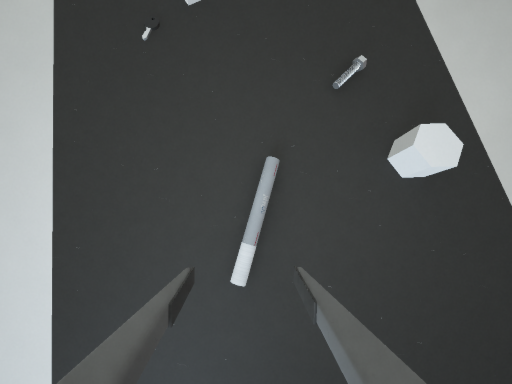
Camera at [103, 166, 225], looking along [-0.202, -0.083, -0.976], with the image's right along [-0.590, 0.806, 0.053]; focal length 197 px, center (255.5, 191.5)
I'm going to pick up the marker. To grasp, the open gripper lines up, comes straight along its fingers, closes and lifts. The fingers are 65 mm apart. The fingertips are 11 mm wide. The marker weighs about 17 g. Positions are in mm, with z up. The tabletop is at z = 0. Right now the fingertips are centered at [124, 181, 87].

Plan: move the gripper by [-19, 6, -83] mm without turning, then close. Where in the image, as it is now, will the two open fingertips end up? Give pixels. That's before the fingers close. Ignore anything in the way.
[229, 247] and [289, 247]

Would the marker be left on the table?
No.

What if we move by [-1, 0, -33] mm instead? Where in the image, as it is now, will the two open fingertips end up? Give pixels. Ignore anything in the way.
[205, 265] and [284, 265]

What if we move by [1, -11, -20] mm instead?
[189, 261] and [275, 261]
